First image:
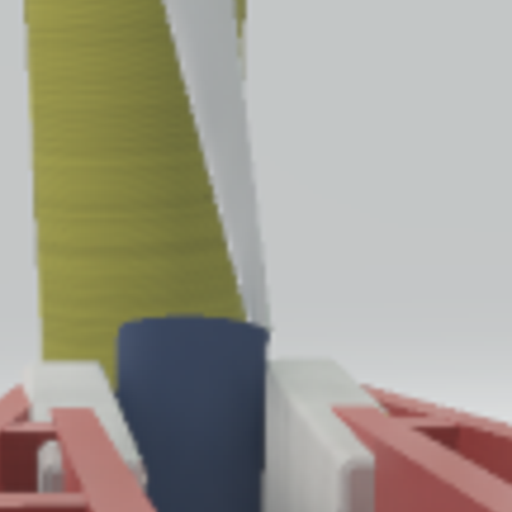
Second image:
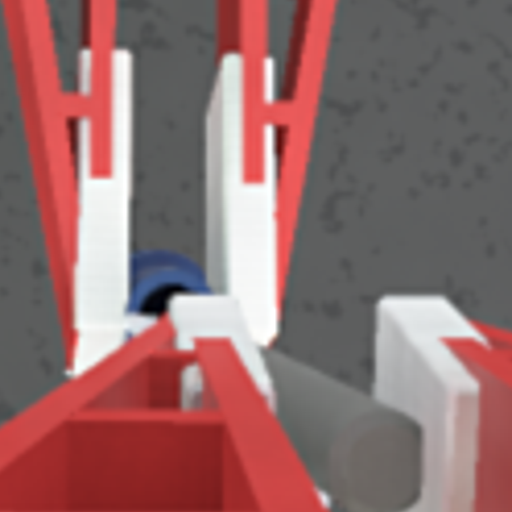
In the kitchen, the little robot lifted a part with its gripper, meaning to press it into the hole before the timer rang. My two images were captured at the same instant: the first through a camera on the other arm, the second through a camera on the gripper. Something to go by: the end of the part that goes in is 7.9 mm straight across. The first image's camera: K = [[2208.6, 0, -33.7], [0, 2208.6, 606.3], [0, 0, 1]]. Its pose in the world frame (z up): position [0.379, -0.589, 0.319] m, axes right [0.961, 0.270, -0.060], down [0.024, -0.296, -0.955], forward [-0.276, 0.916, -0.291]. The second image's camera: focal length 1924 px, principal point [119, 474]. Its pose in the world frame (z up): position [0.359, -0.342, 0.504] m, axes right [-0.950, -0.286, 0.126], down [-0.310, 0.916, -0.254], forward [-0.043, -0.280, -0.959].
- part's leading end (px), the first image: [261, 332]
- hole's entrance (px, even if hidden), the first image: [193, 332]
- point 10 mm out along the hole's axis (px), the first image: [198, 202]
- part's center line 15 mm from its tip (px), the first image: [226, 146]
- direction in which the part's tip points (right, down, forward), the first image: [0.16, 0.97, -0.16]
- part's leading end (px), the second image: [128, 320]
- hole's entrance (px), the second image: [172, 318]
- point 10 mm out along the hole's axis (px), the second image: [175, 321]
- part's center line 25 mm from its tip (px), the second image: [178, 348]
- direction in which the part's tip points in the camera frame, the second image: [-0.21, -0.20, 0.96]
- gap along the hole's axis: 0 mm
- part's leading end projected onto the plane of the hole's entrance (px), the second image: [128, 319]
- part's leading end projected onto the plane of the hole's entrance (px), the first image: [261, 336]
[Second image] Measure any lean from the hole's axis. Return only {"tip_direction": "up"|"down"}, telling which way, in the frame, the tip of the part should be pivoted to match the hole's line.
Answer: {"tip_direction": "down"}
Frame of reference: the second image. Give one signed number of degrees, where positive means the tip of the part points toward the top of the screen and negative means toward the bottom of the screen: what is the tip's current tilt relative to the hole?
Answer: 5
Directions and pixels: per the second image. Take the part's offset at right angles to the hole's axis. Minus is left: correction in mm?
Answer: 5 mm
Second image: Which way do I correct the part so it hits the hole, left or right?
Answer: right
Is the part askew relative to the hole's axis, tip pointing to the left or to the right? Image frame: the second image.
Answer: left
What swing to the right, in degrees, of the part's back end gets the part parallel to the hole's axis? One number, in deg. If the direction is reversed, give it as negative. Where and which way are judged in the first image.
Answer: 12
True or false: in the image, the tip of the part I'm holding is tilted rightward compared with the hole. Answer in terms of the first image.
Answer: True
